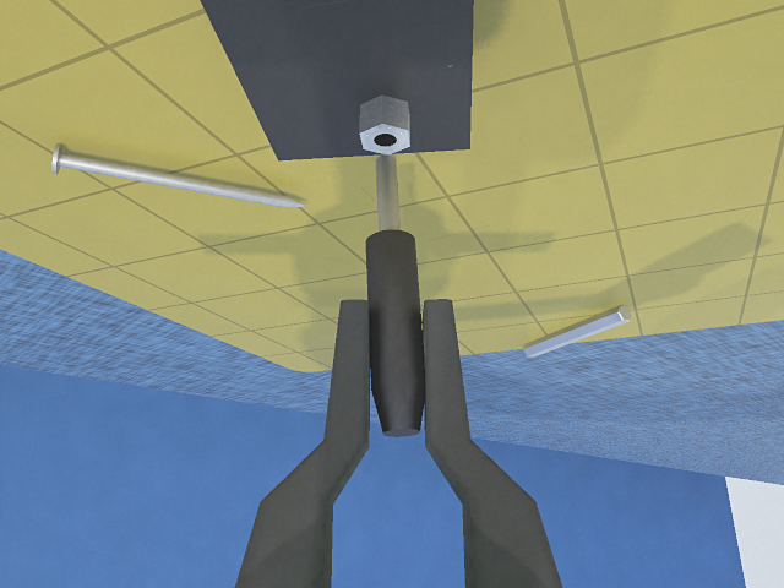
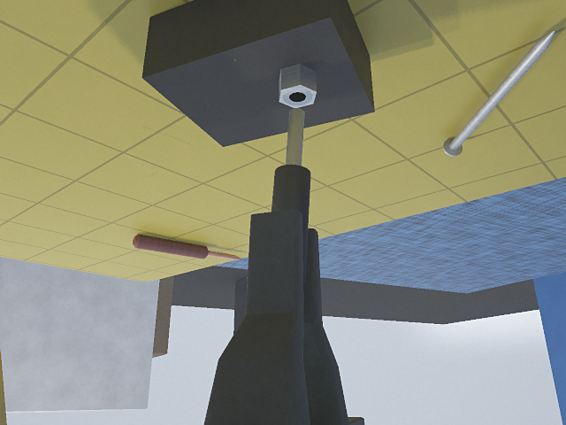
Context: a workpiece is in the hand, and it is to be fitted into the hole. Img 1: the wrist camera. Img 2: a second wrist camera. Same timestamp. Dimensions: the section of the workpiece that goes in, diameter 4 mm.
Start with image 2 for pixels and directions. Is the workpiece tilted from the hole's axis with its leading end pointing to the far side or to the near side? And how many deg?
far side, 2°
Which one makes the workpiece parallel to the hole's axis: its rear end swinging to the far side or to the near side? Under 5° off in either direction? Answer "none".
none
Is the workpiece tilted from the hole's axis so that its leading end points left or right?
right
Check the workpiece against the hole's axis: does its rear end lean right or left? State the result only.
left
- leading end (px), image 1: (385, 158)
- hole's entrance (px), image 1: (385, 140)
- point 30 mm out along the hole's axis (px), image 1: (385, 285)
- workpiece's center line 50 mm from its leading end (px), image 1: (400, 421)
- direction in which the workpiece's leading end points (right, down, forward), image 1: [-0.05, -0.90, 0.42]
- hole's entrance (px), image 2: (297, 97)
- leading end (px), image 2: (297, 111)
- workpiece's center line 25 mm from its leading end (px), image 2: (290, 199)
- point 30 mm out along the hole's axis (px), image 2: (299, 203)
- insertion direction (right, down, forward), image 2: [0.00, -0.93, 0.37]
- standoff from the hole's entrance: 4 mm
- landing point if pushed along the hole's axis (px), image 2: (296, 97)
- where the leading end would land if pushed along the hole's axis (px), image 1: (385, 139)
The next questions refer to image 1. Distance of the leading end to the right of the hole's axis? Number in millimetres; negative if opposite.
0
